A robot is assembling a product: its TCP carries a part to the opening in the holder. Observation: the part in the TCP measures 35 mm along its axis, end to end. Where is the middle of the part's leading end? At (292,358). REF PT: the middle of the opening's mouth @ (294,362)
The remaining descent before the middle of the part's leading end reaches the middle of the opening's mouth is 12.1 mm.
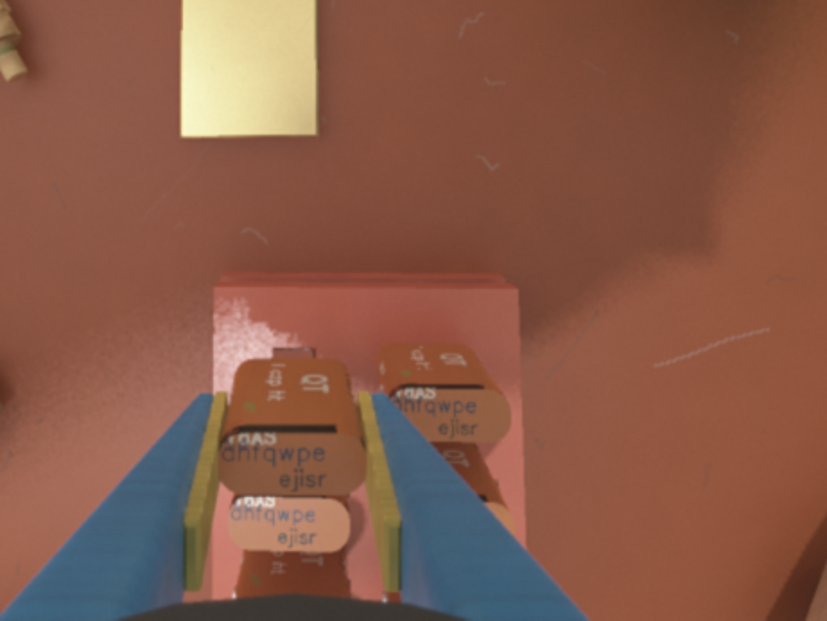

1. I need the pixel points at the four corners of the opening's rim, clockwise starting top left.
(273,348), (315,349), (315,377), (273,376)
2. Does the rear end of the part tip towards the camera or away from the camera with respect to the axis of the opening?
Away
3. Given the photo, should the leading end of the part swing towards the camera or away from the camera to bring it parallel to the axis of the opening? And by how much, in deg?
4° away
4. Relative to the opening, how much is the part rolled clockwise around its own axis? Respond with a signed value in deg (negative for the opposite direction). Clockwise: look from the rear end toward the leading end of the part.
0
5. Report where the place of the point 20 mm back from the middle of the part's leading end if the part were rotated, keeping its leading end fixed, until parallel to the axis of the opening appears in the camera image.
(286,400)
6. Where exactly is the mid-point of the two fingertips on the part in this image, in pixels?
(292,415)
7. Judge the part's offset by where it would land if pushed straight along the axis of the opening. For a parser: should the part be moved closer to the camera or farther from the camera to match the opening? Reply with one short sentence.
It should be moved farther from the camera.
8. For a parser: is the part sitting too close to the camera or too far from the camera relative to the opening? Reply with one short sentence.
It is too close to the camera.
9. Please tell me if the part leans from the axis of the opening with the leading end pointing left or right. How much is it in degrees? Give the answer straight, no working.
3° left
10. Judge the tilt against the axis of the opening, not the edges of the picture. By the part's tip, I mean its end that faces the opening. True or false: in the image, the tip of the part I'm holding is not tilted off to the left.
False
